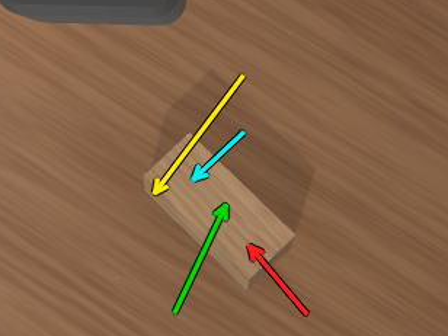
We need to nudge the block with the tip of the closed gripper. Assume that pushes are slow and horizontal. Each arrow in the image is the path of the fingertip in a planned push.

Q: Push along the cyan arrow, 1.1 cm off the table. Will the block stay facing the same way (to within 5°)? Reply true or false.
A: false
